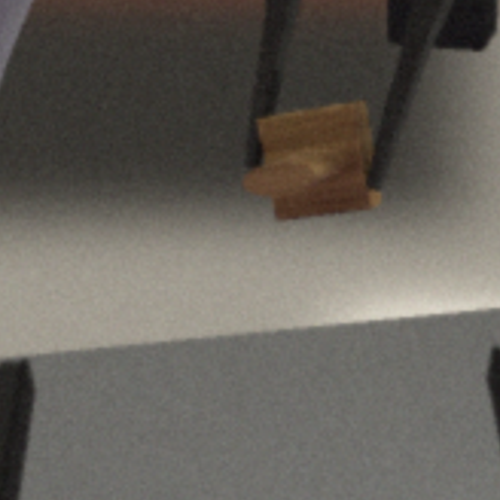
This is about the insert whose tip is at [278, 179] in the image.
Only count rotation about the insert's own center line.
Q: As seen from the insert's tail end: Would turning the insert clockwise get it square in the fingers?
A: No
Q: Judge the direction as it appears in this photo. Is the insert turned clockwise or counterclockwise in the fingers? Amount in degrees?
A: Counterclockwise, 16°
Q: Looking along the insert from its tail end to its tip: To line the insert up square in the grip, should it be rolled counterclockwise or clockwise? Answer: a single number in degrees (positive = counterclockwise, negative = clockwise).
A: +16
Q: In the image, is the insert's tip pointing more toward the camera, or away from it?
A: Toward
